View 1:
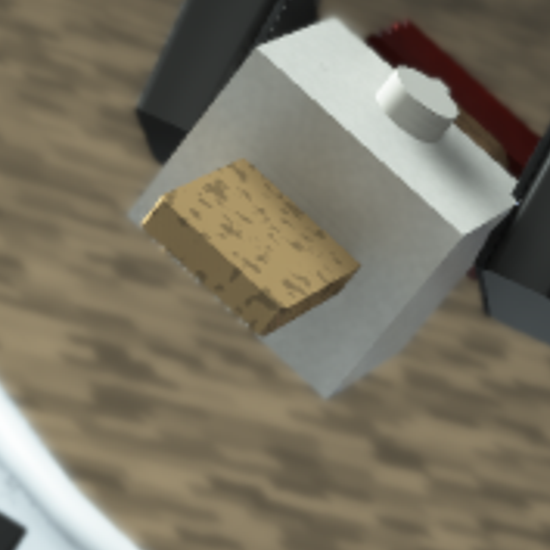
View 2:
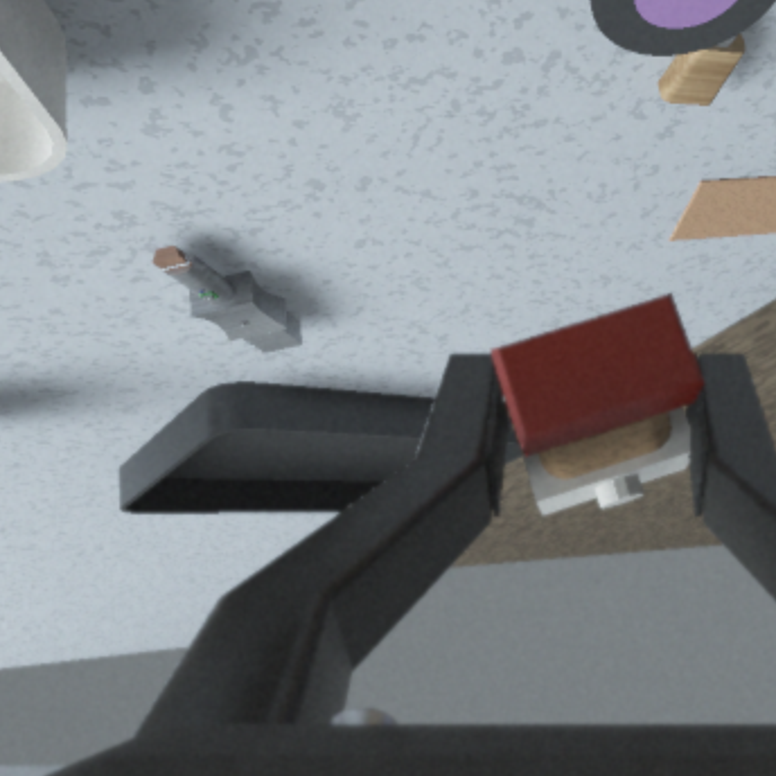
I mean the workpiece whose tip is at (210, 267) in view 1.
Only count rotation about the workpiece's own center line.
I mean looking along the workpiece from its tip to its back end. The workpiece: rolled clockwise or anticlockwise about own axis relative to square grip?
Clockwise
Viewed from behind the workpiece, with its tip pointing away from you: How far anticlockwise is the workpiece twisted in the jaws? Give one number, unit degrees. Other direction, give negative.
+18
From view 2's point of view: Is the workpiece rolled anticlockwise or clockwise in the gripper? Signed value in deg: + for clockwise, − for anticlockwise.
-18
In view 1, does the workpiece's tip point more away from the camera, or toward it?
Toward
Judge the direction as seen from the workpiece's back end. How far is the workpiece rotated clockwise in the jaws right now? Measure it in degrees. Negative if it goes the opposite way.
-18
